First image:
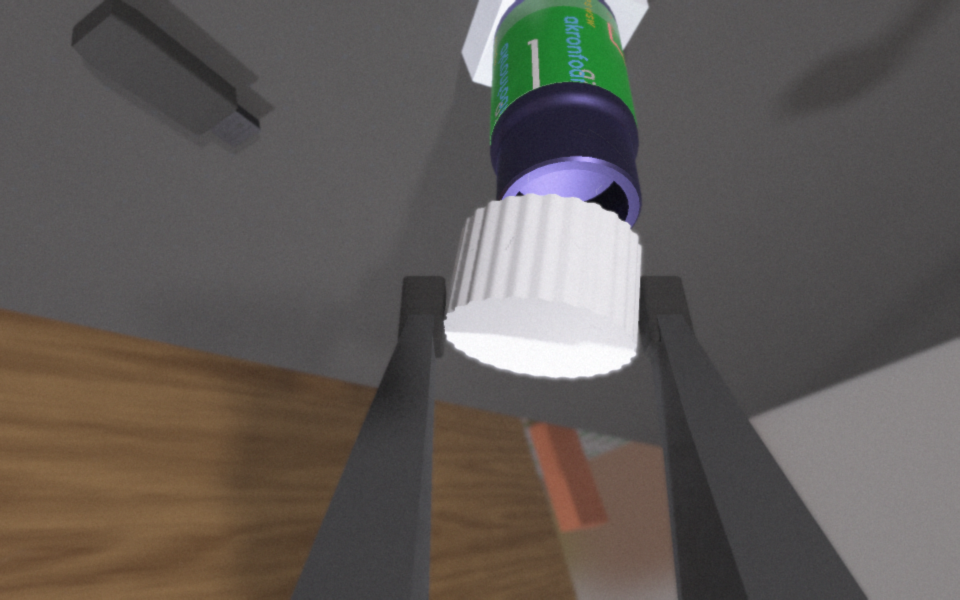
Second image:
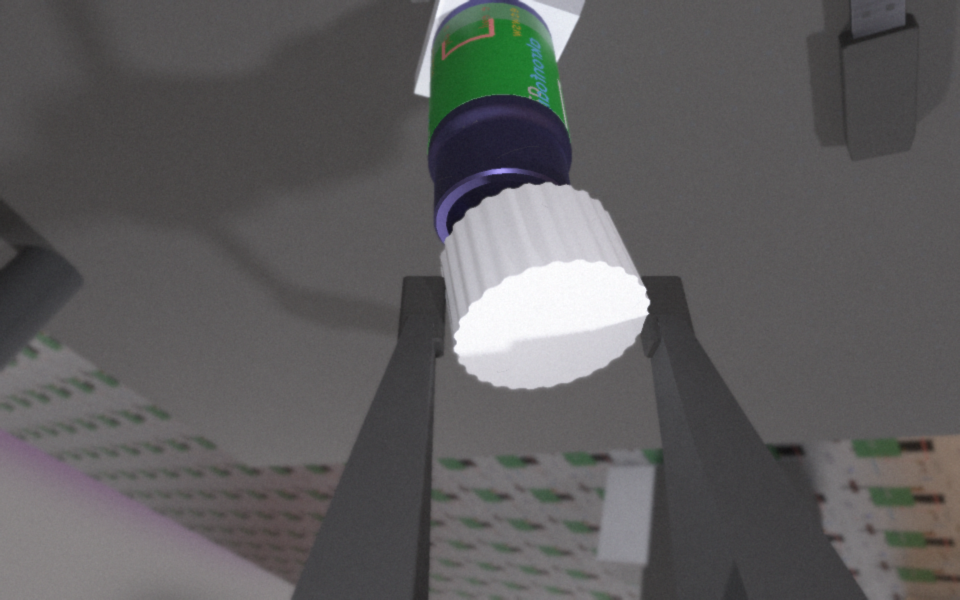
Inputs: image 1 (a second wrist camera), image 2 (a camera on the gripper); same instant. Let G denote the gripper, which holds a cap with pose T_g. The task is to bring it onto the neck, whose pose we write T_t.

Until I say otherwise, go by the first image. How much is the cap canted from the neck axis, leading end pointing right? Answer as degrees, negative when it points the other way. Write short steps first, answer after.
Leading end at (549, 249)
20 mm back along its center line: (538, 328)
If it were straight, that would be at (552, 324)
The difference has a component of 14.6 px left
At about 4.8 px/mm, that's 14.6 / 4.8 = 3.0 mm
Its tail end leans asin(3.0 / 20) = 9° that way, so its leading end points right
Answer: 9

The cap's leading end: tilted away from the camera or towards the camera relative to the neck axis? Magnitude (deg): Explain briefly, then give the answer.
If it were straight, the cap would be seen about 51° from end-on
It's seen about 58° from end-on
Its tail end leans 58 - 51 = 7° away from the camera, so its leading end points towards the camera
Answer: towards, 7°

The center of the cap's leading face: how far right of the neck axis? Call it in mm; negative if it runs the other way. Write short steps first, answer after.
Leading end at (549, 249), neck at (568, 214)
Gap along the axis ≈ 10.4 mm
Pushed straight on, it lands at (547, 215)
Its miss has a component of 20.9 px left
Scale that way ≈ 4.27 px/mm
Offset = 20.9 / 4.27 = 4.9 mm
Answer: -4.9
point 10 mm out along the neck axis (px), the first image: (570, 246)
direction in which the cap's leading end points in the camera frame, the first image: [0.16, -0.88, 0.44]
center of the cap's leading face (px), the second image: (527, 255)
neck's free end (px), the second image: (504, 223)
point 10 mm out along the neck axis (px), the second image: (506, 256)
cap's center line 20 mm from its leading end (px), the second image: (548, 320)
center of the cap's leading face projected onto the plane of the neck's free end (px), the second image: (524, 221)

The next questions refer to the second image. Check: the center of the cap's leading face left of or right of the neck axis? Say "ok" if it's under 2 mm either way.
right

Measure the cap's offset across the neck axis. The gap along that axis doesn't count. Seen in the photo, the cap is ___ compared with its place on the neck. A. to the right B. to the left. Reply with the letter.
A
